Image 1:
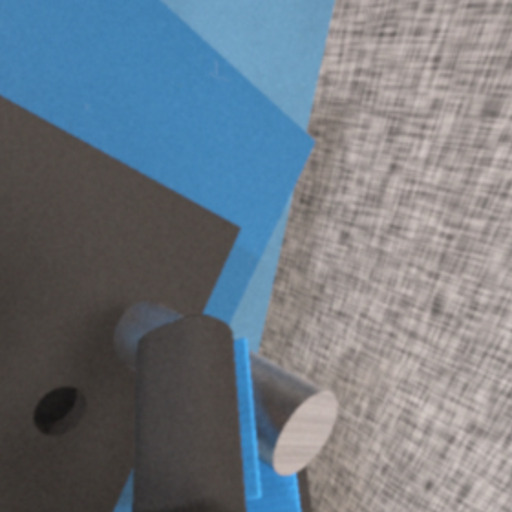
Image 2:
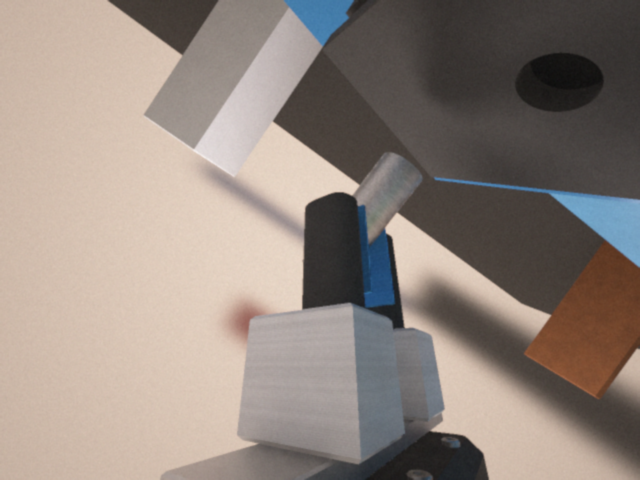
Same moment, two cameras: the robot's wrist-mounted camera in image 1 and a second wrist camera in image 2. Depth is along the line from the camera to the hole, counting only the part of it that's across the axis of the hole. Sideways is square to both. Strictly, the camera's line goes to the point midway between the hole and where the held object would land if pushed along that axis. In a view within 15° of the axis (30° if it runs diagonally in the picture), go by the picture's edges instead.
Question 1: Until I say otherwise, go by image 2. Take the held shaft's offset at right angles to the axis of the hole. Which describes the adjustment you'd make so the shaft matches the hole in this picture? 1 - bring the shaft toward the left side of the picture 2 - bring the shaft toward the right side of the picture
2
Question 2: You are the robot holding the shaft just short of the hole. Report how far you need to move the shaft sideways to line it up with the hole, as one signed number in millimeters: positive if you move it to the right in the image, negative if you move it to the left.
+24.2 mm
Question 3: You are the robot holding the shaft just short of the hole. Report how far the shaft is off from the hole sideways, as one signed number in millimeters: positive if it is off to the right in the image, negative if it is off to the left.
-24.2 mm
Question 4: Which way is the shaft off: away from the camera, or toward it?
away
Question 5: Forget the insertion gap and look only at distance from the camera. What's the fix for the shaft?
Move it toward the camera.
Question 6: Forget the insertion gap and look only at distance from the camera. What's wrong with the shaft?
Too far from the camera.
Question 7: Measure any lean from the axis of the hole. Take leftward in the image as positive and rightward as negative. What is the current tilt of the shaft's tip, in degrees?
-3°
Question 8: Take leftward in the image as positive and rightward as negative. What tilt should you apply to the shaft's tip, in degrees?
3°
